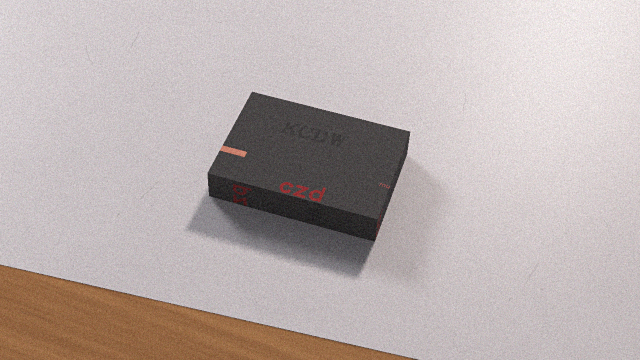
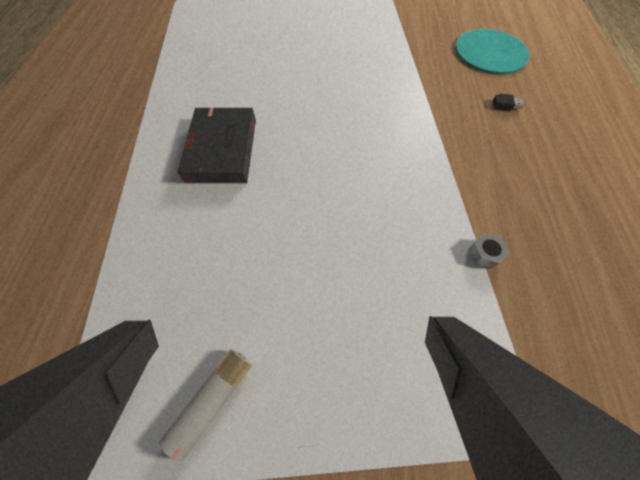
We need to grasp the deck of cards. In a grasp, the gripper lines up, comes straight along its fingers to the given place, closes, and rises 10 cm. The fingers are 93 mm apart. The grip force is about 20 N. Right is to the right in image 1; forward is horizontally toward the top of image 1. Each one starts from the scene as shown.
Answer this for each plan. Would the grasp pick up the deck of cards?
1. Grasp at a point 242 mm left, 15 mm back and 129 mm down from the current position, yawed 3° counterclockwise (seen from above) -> Yes
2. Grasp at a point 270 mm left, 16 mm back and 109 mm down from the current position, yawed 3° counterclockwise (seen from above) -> No
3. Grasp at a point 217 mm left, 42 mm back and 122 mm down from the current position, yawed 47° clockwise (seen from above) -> No
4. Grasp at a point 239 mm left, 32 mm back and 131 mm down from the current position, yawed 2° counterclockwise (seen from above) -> Yes
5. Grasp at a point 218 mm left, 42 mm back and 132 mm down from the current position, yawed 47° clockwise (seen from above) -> No
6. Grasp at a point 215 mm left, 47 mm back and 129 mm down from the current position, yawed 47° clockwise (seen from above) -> No
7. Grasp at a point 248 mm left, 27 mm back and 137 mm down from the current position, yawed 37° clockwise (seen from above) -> No
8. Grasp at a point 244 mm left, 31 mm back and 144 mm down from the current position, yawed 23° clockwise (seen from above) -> No
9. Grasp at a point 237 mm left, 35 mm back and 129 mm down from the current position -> Yes
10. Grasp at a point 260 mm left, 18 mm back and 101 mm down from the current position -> No
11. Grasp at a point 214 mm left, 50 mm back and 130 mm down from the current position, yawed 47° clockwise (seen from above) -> No
